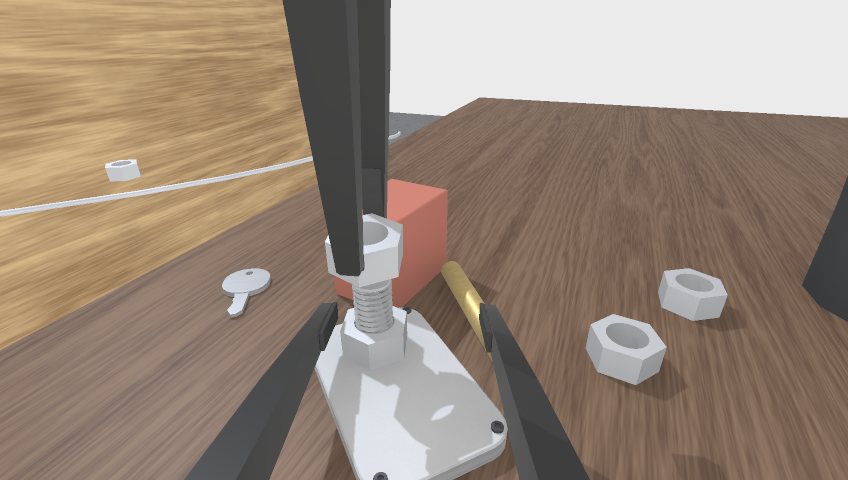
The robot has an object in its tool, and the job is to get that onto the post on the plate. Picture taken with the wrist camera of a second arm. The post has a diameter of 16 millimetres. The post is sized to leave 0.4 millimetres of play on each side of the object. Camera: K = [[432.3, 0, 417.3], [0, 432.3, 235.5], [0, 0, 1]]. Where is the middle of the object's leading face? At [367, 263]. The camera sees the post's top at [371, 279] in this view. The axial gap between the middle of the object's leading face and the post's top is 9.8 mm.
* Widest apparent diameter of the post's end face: 37 px
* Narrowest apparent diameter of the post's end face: 19 px
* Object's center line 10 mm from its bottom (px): [365, 241]
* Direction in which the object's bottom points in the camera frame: [-0.01, 0.85, 0.52]
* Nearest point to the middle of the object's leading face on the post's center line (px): [370, 258]
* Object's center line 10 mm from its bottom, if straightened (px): [365, 240]
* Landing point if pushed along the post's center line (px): [368, 285]

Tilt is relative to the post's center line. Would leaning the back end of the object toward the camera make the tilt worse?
Yes

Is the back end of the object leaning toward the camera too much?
Yes

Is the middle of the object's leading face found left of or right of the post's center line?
Left

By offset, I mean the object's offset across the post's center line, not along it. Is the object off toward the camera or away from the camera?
toward the camera

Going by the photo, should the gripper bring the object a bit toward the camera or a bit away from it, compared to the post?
A bit away from the camera, 4.2 mm.
